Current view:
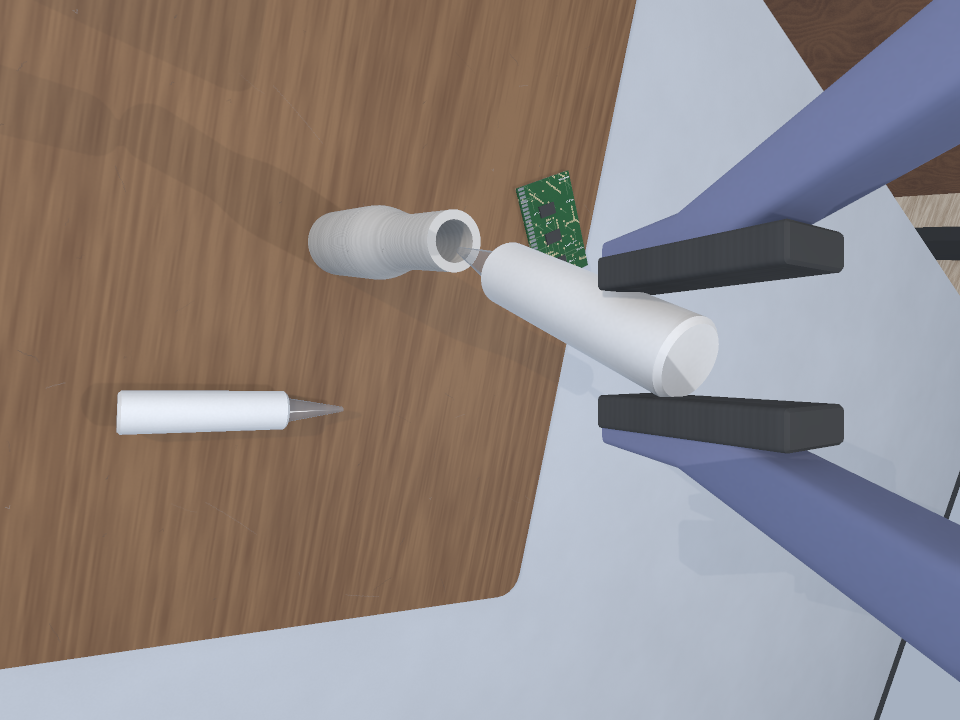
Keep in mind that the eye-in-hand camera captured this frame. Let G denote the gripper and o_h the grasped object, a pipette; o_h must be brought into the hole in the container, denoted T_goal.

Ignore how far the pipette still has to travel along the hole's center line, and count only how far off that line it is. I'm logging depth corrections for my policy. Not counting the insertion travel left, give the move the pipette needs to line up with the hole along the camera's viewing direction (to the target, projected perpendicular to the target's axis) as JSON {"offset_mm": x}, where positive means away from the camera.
{"offset_mm": -1.3}
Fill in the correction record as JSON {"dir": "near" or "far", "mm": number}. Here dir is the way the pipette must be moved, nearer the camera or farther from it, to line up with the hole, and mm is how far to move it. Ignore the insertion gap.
{"dir": "near", "mm": 1.3}
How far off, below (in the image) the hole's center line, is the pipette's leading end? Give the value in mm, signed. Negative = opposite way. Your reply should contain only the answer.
2.5
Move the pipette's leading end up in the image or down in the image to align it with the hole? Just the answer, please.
Up
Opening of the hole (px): (454, 241)
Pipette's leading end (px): (459, 250)
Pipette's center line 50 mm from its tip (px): (574, 305)
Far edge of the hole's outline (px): (472, 241)
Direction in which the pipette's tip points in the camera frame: [-0.51, -0.38, 0.77]
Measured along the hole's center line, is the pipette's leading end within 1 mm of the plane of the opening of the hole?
Yes
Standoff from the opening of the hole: 0.4 mm
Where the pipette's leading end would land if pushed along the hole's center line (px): (458, 250)
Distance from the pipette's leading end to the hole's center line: 2.9 mm
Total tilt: 13 degrees
